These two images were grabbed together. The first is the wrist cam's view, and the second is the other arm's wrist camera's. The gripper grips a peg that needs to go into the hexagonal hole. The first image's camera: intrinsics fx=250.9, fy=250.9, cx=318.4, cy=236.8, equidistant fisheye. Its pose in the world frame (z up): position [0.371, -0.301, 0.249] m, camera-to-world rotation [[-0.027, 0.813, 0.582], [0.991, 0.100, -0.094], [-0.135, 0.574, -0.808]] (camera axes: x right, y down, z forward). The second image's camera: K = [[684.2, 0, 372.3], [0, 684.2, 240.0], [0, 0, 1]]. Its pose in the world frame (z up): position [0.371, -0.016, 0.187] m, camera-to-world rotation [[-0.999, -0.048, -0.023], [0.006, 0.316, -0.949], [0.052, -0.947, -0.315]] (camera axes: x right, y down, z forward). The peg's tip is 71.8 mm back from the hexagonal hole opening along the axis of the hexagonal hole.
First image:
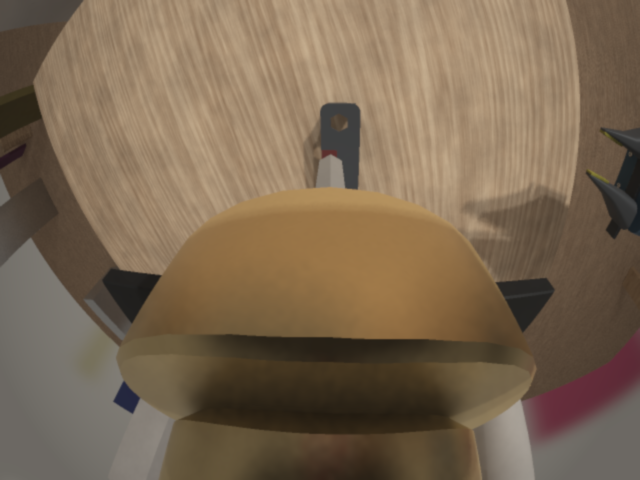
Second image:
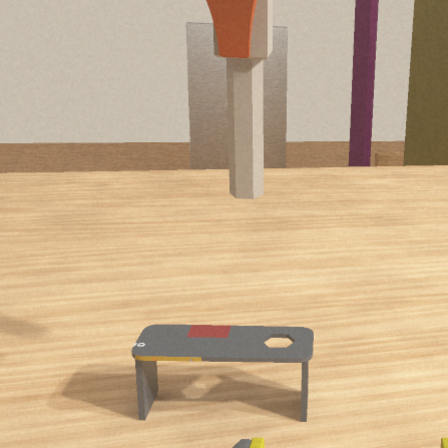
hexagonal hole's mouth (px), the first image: [338, 122]
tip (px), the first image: [330, 166]
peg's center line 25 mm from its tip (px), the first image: [330, 182]
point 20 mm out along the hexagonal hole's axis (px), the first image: [337, 126]
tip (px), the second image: [246, 193]
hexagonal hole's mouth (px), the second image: [278, 340]
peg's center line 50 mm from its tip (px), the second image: [244, 80]
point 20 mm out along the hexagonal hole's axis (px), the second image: [278, 302]
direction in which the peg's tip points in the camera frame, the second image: [-0.06, 0.92, 0.40]
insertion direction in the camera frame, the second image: [-0.05, 0.95, 0.32]
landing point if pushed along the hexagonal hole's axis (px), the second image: [247, 339]
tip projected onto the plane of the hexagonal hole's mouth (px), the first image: [338, 139]
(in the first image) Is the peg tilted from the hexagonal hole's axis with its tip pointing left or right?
left
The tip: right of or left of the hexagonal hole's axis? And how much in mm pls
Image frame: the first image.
left, 0.1 mm
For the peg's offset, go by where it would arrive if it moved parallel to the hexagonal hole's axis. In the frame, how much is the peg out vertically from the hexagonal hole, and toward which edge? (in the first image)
14.8 mm, toward the bottom edge
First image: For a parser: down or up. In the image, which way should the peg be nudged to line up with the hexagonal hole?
up
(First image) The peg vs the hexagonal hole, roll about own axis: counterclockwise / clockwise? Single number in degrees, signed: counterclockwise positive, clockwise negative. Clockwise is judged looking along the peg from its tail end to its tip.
-1
